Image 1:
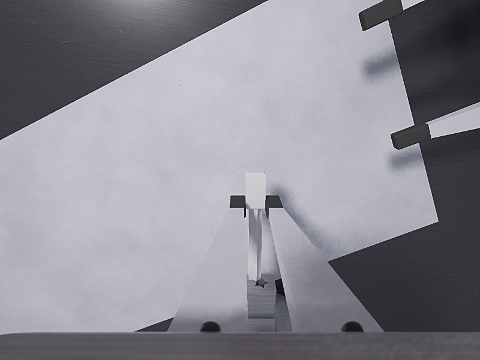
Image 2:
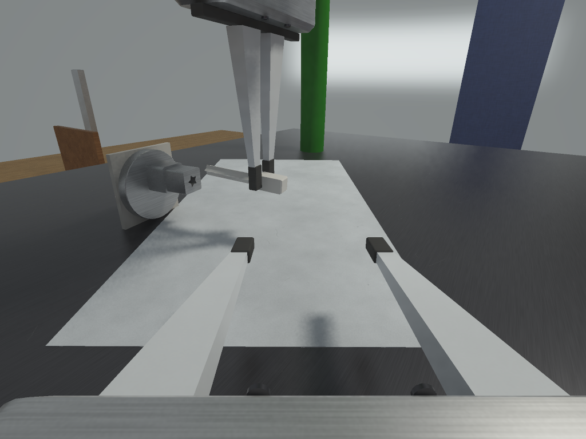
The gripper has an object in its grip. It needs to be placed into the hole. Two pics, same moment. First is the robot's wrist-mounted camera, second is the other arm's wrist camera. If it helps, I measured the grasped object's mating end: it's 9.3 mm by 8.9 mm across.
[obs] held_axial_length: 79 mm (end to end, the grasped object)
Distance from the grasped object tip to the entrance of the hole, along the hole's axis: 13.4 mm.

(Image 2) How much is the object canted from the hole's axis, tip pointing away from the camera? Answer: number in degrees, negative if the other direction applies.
-1
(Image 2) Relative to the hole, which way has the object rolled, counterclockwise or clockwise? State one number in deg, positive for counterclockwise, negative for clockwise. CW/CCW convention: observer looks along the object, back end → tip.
1
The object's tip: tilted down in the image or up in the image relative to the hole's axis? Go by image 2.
Up
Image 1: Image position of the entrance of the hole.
(260, 282)
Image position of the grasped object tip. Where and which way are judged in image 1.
(254, 277)
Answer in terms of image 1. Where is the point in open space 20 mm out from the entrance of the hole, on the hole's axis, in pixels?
(261, 260)
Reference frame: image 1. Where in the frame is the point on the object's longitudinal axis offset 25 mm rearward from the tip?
(254, 246)
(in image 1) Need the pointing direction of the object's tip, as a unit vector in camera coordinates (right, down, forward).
[0.00, 0.97, 0.25]
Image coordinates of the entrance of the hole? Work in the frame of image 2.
(192, 180)
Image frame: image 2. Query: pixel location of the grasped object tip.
(207, 169)
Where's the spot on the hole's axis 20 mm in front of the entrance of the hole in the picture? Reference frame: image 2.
(210, 183)
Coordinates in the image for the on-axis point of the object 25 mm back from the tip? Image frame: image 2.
(230, 173)
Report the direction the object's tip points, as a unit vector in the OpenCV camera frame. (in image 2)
[-0.91, -0.23, 0.34]
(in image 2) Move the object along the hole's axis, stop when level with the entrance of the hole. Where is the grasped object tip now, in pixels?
(195, 167)
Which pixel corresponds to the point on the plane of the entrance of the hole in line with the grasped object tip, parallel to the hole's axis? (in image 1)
(253, 293)
